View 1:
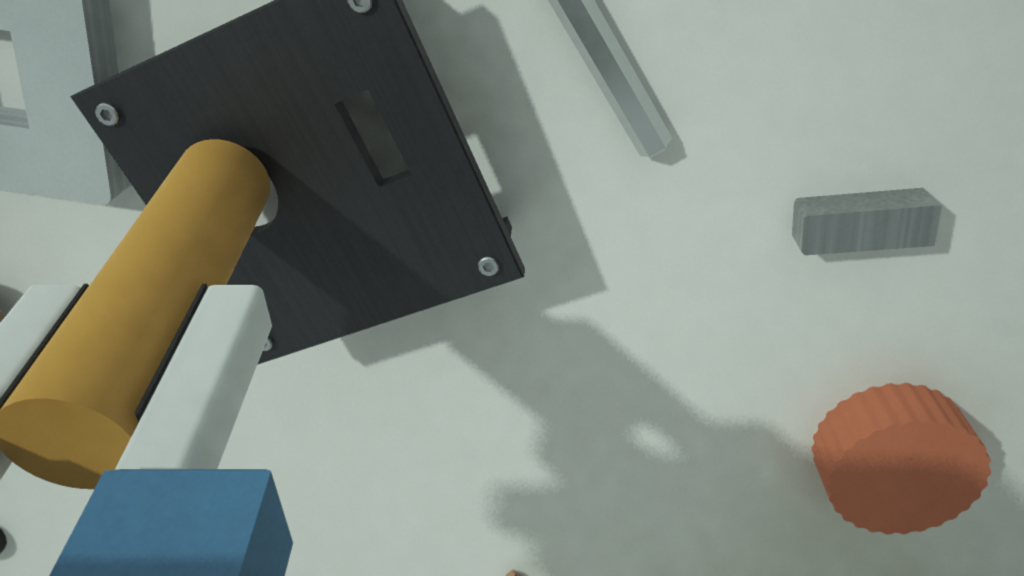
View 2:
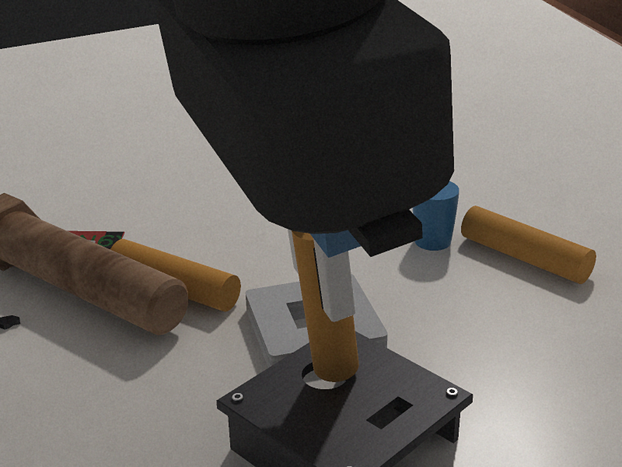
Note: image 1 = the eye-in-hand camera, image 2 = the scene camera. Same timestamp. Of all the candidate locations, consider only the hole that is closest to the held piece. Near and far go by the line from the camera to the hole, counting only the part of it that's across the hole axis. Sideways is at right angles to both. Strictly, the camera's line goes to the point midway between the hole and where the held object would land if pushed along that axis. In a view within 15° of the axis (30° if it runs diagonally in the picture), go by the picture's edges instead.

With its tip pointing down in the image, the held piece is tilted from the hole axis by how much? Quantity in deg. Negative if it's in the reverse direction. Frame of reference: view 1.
-8
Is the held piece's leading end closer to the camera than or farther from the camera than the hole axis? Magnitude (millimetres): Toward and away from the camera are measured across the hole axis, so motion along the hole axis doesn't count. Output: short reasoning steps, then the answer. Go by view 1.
View 1: tip at (225, 179), hole at (234, 195)
View 2: tip at (336, 365), hole at (325, 374)
Let g be the gap along the axis, d the offset away from view 1's camera, and s the offset downward in view 1
s ≈ -3.3 mm
In view 1 it looks -1.1 mm out along the axis: 0.55 g + 0.84 d + 0.02 s = -1.1
In view 2 it looks 3.2 mm out along the axis: 0.78 g + 0.26 d - 0.56 s = 3.2
Solving: g = 2.7 mm, d = -3.0 mm
Answer: 3.0 mm closer
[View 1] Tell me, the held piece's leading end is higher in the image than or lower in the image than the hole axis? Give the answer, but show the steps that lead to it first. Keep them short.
Tip at (225, 179), hole at (234, 195)
Gap along the axis ≈ 2.8 mm
Pushed straight in, it lands at (230, 174)
Its miss has a component of 17.8 px up in the image
Scale that way ≈ 5.39 px/mm
Offset = 17.8 / 5.39 = 3.3 mm
Answer: higher
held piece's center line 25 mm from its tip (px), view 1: (180, 255)
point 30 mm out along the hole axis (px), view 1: (164, 268)
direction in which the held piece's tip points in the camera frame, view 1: [0.00, -0.62, 0.79]
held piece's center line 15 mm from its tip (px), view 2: (332, 335)
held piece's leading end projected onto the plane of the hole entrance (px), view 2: (336, 371)
